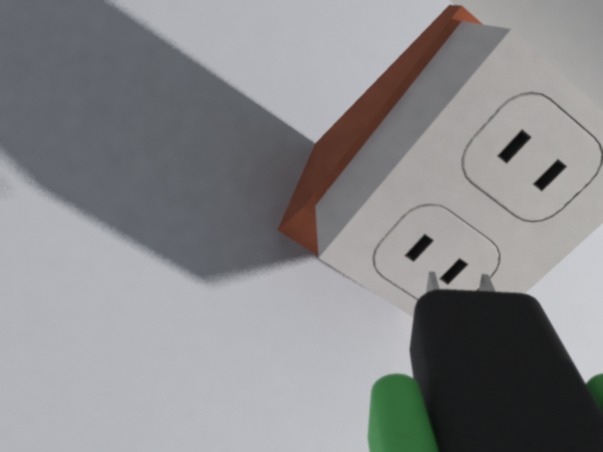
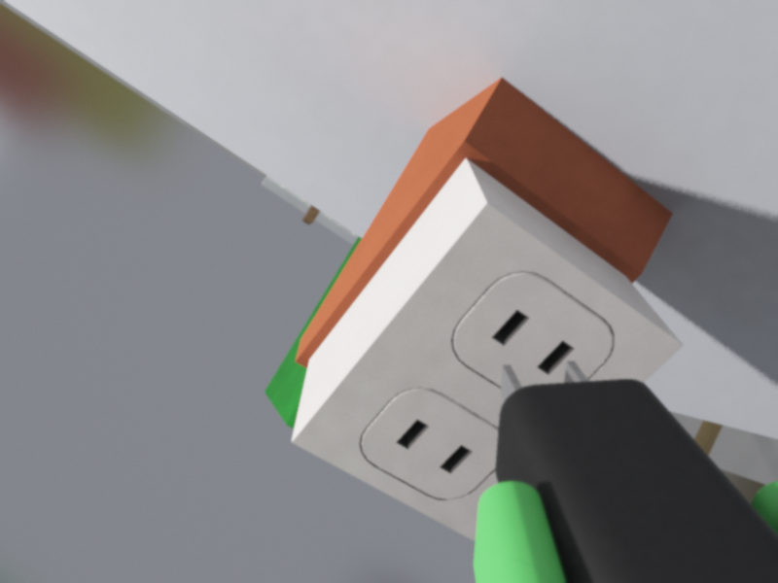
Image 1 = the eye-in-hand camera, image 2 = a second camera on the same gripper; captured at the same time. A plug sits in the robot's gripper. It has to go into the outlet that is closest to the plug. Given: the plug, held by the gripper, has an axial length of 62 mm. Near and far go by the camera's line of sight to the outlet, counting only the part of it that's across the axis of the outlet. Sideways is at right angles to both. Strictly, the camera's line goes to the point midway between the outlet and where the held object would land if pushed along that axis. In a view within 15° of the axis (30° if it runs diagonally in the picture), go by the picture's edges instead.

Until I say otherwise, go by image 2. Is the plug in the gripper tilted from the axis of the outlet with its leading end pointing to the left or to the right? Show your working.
Leading end at (536, 375)
30 mm back along its center line: (599, 482)
If it were straight, that would be at (579, 486)
The difference has a component of 20.6 px to the right
At about 6.75 px/mm, that's 20.6 / 6.75 = 3.1 mm
Its back end leans asin(3.1 / 30) = 6° that way, so its leading end points to the left
=> left
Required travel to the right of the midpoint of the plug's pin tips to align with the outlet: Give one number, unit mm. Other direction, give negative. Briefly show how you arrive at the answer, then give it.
Leading end at (536, 375), outlet at (533, 343)
Gap along the axis ≈ 11.8 mm
Pushed straight in, it lands at (524, 344)
Its miss has a component of 8.7 px to the left
Scale that way ≈ 4.78 px/mm
Offset = 8.7 / 4.78 = 1.8 mm
=> +1.8
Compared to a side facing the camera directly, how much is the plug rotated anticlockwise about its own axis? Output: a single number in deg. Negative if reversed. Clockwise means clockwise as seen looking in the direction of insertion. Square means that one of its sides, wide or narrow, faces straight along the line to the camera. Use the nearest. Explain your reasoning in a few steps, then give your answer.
Across its leading end, its midline runs from (500, 377) to (571, 373)
Square to the camera, that would run from (504, 393) to (568, 357)
So it's rolled about 31° clockwise
=> -31
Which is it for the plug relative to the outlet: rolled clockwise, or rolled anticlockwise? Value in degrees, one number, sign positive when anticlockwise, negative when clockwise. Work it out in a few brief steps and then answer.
Across its leading end, its midline runs from (500, 377) to (571, 373)
Matched to the outlet, that would run from (509, 358) to (562, 391)
So it's rolled about 36° anticlockwise
=> +36
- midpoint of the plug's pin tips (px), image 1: (456, 282)
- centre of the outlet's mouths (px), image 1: (436, 260)
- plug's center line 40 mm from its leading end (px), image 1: (498, 410)
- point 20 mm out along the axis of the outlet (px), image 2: (556, 399)
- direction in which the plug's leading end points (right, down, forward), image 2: [-0.10, -0.41, 0.91]
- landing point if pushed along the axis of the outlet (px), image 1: (443, 258)
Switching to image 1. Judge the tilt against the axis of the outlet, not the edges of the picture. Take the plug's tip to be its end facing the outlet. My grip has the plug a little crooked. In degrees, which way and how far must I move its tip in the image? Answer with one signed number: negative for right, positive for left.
6°
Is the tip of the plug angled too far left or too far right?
Too far right
